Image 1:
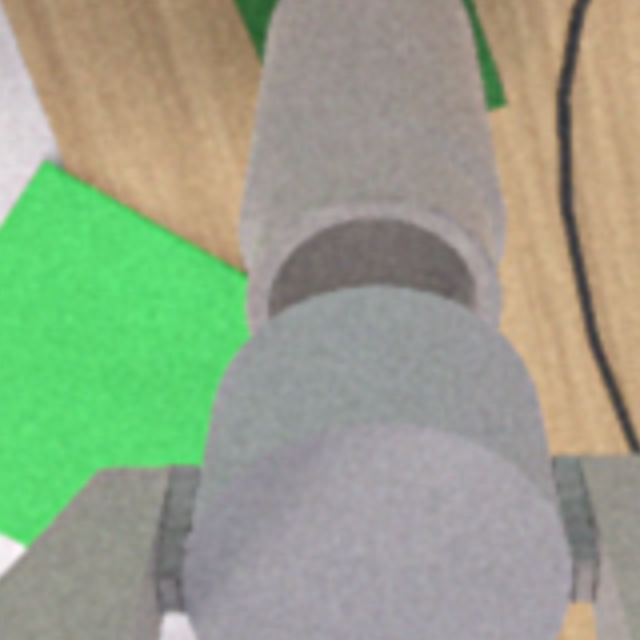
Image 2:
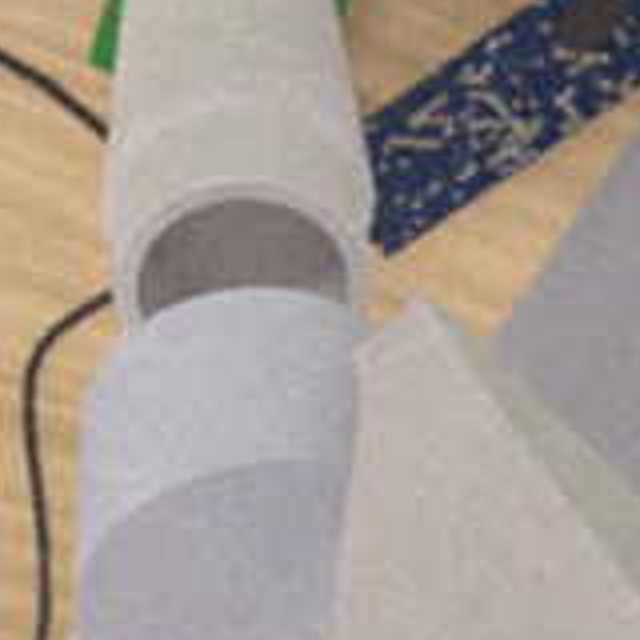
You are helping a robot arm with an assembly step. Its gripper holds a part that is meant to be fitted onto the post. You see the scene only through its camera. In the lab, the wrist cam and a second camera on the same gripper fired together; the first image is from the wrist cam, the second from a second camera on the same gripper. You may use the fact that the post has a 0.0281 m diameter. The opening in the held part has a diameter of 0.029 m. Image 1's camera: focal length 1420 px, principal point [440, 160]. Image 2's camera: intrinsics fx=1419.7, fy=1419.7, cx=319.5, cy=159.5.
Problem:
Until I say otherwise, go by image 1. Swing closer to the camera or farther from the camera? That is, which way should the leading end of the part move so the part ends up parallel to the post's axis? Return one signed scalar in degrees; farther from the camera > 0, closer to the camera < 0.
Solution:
-3
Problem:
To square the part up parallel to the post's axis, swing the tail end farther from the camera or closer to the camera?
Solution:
Farther
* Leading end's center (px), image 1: [376, 430]
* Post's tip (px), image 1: [374, 310]
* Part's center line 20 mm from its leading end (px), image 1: [378, 568]
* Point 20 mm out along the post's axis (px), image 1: [375, 422]
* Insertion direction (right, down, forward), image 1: [-0.05, -0.44, 0.90]
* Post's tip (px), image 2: [243, 289]
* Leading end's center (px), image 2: [249, 419]
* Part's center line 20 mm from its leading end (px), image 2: [267, 582]
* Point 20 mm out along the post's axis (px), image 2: [249, 409]
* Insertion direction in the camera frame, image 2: [-0.08, -0.49, 0.87]
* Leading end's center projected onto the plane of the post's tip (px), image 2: [242, 290]
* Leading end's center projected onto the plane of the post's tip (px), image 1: [375, 310]
